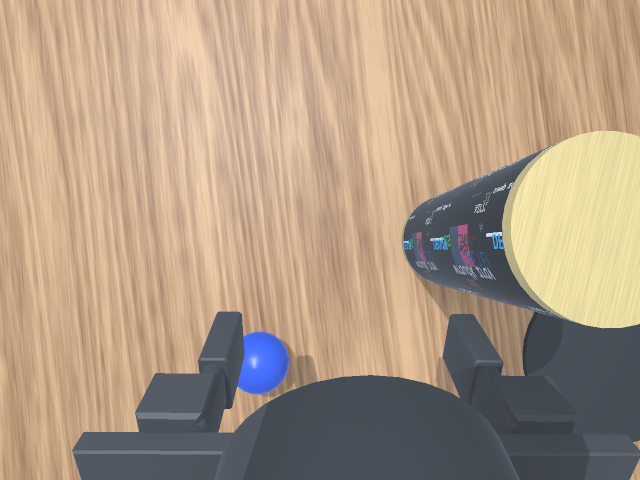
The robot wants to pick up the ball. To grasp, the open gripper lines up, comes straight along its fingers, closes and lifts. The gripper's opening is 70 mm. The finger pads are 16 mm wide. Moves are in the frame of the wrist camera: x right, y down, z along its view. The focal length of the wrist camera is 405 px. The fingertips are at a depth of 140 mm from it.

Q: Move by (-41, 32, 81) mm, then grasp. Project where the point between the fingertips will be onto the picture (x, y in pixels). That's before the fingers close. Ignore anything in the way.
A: (260, 359)

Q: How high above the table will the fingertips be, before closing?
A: 17 mm

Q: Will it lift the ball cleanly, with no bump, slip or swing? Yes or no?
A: Yes
